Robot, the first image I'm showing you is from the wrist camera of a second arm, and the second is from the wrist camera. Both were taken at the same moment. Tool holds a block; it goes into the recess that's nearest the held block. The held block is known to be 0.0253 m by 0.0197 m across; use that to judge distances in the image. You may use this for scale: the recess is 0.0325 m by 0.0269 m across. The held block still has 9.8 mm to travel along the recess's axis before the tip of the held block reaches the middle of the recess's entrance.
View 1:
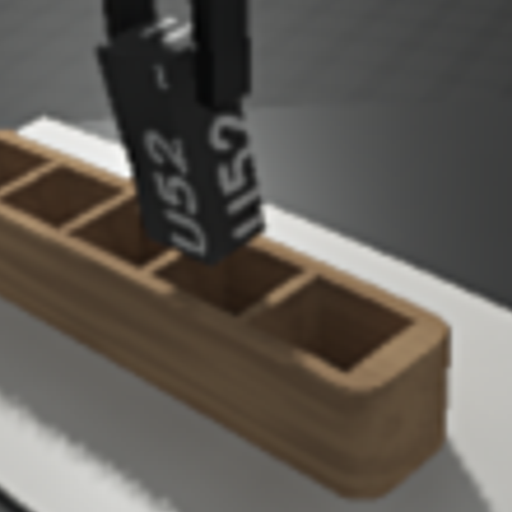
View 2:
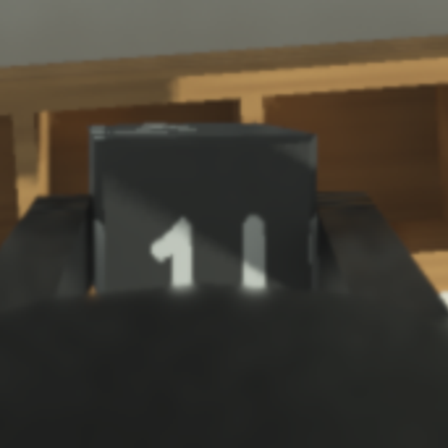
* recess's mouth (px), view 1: (227, 271)
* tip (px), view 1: (207, 236)
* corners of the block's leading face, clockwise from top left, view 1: (154, 240), (204, 208), (262, 233), (211, 267)
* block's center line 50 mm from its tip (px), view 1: (165, 64)
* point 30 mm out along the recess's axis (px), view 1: (216, 172)
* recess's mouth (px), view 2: (143, 190)
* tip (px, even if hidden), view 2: (173, 189)
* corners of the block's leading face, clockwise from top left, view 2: (94, 131), (249, 128), (251, 246), (96, 250)
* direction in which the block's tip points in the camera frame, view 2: [-0.10, 0.04, 0.99]
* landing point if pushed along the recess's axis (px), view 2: (172, 179)
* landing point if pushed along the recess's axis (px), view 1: (211, 267)
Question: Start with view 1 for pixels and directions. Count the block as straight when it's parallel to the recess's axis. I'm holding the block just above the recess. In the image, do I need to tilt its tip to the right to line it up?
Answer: No
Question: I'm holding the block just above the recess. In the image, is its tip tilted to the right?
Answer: Yes
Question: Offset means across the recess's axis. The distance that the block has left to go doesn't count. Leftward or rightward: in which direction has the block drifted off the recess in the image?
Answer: Leftward
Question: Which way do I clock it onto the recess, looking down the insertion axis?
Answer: Counterclockwise
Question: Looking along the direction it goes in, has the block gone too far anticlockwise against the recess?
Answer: No
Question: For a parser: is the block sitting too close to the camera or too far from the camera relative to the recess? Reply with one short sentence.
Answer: It is too far from the camera.
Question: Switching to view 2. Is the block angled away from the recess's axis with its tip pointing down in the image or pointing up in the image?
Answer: down
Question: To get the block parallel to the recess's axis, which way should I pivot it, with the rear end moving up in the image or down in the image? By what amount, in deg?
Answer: down, 5 deg
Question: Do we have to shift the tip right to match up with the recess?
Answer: no
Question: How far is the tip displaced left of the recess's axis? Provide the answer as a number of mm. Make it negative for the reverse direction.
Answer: -5
